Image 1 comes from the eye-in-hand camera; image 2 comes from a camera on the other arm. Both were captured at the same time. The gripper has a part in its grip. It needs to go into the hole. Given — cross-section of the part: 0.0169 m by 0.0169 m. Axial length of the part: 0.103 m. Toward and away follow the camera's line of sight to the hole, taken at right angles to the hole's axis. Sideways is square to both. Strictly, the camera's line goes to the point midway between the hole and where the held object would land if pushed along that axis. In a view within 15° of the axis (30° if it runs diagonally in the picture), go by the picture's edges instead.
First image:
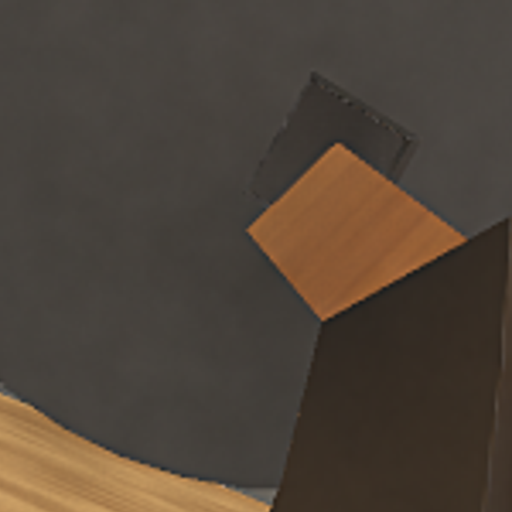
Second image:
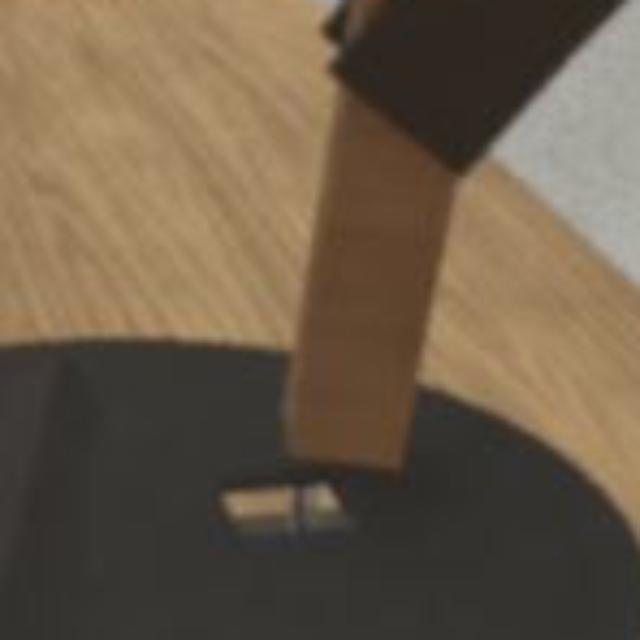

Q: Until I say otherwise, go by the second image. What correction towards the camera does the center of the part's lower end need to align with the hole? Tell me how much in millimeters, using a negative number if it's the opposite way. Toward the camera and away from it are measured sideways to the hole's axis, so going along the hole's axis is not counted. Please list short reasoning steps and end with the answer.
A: The second image: tip at x=339, y=439, hole at x=288, y=498
The first image: tip at x=332, y=226, hole at x=334, y=166
Let g be the gap along the axis, d the offset away from the second image's camera, and s the offset to the right in the second image
s ≈ 7.2 mm
In the second image it looks 9.4 mm out along the axis: 0.89 g + 0.46 d - 0.01 s = 9.4
In the first image it looks 3.2 mm out along the axis: 0.4 g + 0.84 d - 0.37 s = 3.2
Solving: g = 9.3 mm, d = 2.5 mm
Final answer: 2.5
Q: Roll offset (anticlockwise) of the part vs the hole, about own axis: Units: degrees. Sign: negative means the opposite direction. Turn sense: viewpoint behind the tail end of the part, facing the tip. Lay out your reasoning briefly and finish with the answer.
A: Across its tip, its midline runs from x=287, y=432 to x=391, y=445
Matched to the hole, that would run from x=289, y=438 to x=389, y=439
So it's rolled about 15° clockwise
Final answer: -15
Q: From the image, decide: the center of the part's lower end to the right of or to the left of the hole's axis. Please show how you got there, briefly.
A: Tip at x=339, y=439, hole at x=288, y=498
Gap along the axis ≈ 9.4 mm
Pushed straight in, it lands at x=335, y=494
Its miss has a component of 47.2 px to the right
Scale that way ≈ 6.57 px/mm
Offset = 47.2 / 6.57 = 7.2 mm
Final answer: right
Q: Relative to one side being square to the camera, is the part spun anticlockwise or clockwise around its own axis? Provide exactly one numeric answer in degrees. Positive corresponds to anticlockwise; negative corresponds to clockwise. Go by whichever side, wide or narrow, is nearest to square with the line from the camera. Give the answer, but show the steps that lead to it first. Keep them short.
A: Across its tip, its midline runs from x=287, y=432 to x=391, y=445
Square to the camera, that would run from x=287, y=429 to x=392, y=448
So it's rolled about 7° anticlockwise
Final answer: 7
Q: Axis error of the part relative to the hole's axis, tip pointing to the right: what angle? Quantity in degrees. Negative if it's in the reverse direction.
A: -6
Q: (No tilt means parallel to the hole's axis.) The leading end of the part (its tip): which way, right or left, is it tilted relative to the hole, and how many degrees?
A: Left, 6°
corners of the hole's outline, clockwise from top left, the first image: x=315, y=80, x=414, y=141, x=353, y=249, x=250, y=192
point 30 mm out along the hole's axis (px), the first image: x=422, y=207
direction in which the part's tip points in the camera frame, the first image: [-0.39, -0.27, 0.88]
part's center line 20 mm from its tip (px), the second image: x=362, y=316
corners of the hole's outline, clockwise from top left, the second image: x=215, y=477, x=327, y=467, x=363, y=521, x=246, y=531
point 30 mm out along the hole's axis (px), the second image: x=299, y=314
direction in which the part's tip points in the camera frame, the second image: [-0.13, 0.86, 0.49]
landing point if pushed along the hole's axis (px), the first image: x=308, y=212
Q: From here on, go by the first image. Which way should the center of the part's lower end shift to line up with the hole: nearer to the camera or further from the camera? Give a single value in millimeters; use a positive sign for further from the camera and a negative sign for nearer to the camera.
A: 0.2
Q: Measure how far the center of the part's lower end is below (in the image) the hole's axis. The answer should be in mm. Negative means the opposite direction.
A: 7.6
